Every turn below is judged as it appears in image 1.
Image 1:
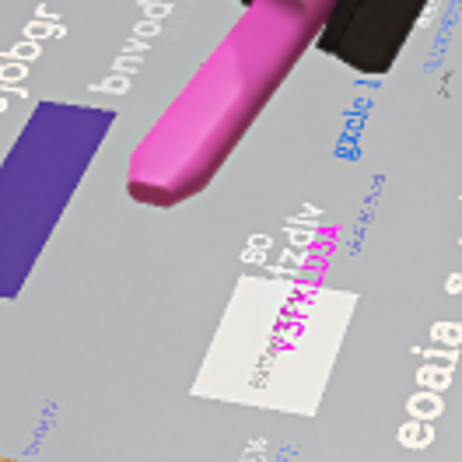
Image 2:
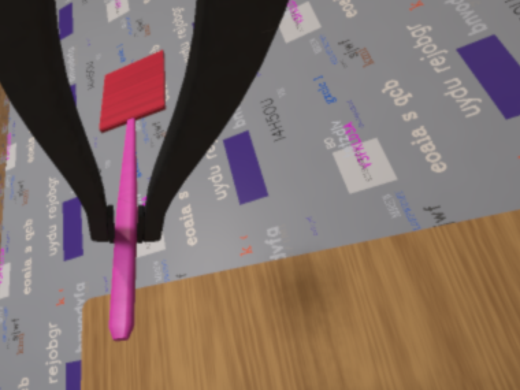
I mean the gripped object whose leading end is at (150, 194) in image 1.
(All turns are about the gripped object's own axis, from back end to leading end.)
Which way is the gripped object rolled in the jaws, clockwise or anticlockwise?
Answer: anticlockwise
